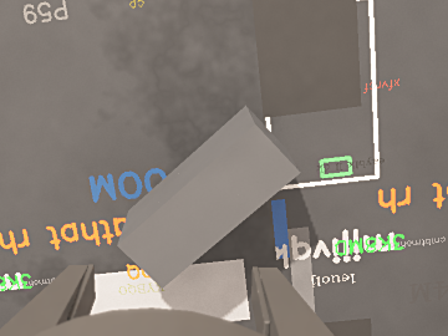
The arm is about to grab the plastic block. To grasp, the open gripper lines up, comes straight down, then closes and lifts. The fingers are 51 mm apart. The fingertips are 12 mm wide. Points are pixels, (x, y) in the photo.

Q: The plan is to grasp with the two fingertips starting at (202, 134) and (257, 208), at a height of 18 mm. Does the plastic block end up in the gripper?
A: Yes
